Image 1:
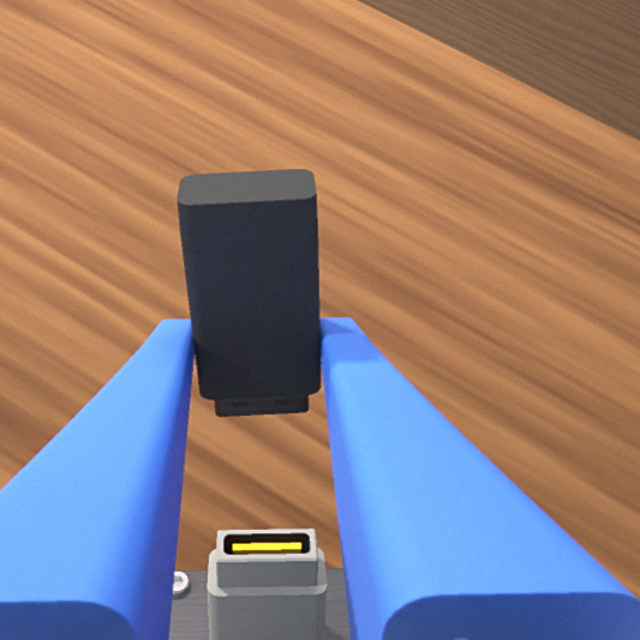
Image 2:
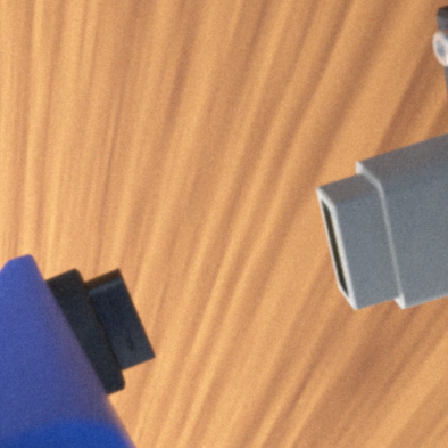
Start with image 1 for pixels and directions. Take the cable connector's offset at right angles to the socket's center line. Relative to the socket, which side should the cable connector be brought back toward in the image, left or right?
Right
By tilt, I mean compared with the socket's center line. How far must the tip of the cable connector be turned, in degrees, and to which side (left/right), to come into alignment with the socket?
3 degrees, left
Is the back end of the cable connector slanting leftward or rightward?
It slants leftward.
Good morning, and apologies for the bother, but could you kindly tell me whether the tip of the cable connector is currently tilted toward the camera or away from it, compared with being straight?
Away
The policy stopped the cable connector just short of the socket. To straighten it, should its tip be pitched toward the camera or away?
Its tip should be pitched toward the camera.
